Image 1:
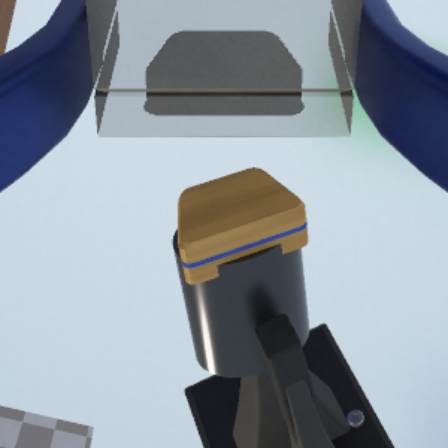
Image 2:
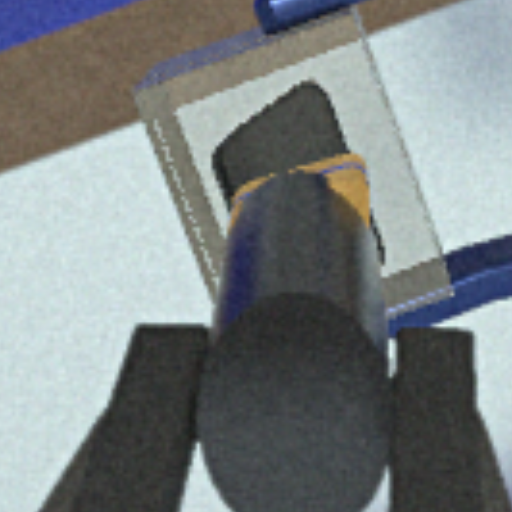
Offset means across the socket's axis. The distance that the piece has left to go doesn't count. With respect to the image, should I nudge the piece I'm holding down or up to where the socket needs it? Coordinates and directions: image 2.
up
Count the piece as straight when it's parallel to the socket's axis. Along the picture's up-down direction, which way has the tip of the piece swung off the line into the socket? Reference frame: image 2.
Upward
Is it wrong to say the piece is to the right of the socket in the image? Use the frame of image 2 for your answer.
No
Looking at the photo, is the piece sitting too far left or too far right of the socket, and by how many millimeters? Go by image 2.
Too far right, 2 mm
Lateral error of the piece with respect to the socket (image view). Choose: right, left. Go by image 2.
Right
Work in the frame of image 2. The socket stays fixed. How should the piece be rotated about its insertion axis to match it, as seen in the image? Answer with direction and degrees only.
counterclockwise 19 degrees
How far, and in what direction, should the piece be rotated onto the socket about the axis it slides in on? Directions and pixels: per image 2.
19 degrees counterclockwise
